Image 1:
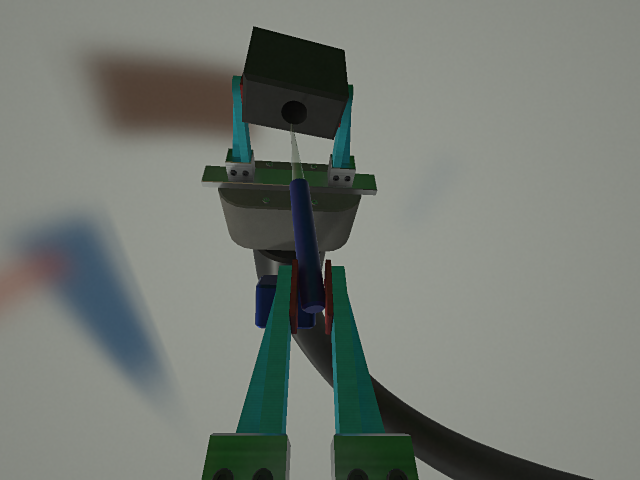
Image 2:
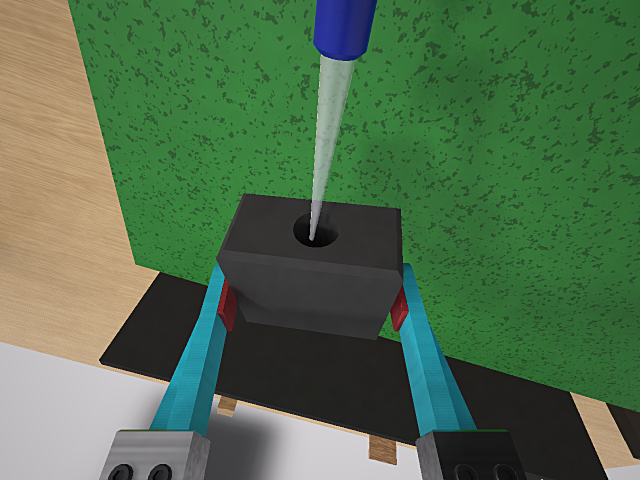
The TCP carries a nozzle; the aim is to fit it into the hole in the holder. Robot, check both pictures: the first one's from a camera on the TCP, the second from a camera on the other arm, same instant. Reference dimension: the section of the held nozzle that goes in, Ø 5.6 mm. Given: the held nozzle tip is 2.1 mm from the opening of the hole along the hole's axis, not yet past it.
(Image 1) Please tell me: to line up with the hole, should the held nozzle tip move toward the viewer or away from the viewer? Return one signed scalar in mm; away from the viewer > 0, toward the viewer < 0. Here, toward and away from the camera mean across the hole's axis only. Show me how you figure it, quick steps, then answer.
Image 1: tip at [291, 124], hole at [294, 113]
Image 2: tip at [311, 238], hole at [316, 228]
Let g be the gap along the axis, d the offset away from image 1's camera, and s the offset to the right in image 1
s ≈ -1.1 mm
In image 1 it looks 5.4 mm out along the axis: 0.57 g + 0.82 d = 5.4
In image 2 it looks -2.6 mm out along the axis: 0.65 g - 0.76 d - 0.02 s = -2.6
Solving: g = 2.0 mm, d = 5.2 mm
=> -5.2
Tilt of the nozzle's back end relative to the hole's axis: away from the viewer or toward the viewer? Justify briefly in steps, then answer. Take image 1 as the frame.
If it were straight, the nozzle would be seen about 37° from end-on
It's seen about 33° from end-on
Its back end leans 37 - 33 = 4° toward the viewer, so its tip points away from the viewer
=> toward
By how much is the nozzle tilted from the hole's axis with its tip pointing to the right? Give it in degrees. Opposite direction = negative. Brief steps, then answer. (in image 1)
Tip at [291, 124]
50 mm back along its center line: [300, 195]
If it were straight, that would be at [286, 200]
The difference has a component of 13.1 px to the right
At about 2.37 px/mm, that's 13.1 / 2.37 = 5.5 mm
Its back end leans asin(5.5 / 50) = 6° that way, so its tip points to the left
=> -6
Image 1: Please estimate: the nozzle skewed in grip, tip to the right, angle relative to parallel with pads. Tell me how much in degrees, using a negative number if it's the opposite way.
-7
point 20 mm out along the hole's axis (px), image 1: [292, 140]
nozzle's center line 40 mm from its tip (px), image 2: [335, 76]
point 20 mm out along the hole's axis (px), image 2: [316, 172]
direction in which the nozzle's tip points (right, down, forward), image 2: [-0.10, 0.64, 0.76]
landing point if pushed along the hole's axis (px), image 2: [311, 243]
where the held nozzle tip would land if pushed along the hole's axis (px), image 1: [291, 121]
